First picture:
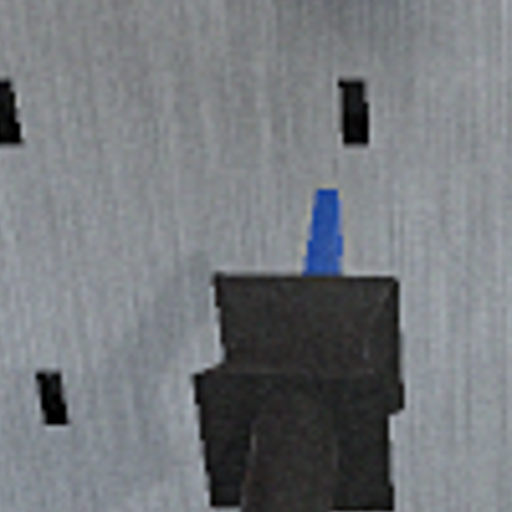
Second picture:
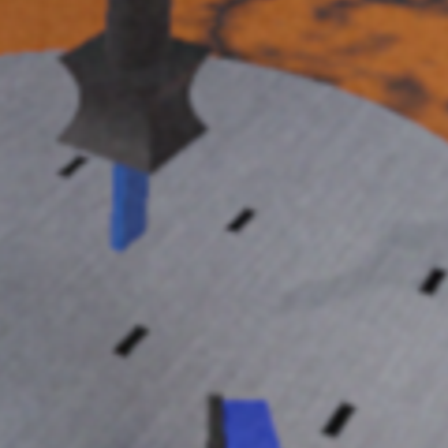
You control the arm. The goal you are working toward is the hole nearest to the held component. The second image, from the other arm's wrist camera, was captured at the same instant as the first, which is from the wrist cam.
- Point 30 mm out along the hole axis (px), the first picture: (335, 282)
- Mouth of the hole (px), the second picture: (131, 341)
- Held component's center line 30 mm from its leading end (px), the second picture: (137, 55)
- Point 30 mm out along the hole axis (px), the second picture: (123, 184)
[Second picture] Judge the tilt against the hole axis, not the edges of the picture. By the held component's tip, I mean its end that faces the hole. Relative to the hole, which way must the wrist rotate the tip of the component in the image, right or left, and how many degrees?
Right, 5 degrees
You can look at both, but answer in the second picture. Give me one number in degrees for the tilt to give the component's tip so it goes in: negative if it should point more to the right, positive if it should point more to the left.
-5°
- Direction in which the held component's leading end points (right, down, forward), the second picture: [-0.05, 0.84, 0.53]
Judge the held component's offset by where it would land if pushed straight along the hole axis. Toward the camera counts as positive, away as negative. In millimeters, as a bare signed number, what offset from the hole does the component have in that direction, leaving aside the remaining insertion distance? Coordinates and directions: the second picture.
1
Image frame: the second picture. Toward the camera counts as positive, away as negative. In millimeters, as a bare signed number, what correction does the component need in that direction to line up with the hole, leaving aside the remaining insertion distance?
-1
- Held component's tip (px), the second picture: (128, 240)
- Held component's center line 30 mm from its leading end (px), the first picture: (296, 442)
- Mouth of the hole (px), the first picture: (354, 112)
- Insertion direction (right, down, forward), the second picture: [0.03, 0.81, 0.59]
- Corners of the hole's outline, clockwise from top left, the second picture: (136, 324), (151, 330), (125, 358), (110, 352)
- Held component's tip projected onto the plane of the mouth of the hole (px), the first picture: (343, 103)
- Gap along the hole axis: 21 mm
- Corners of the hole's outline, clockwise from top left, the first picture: (338, 79), (366, 79), (369, 145), (342, 145)
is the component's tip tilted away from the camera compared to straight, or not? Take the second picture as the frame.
no
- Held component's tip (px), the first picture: (330, 216)
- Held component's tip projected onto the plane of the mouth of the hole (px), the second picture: (133, 347)
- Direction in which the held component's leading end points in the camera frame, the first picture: [0.03, -0.70, 0.72]
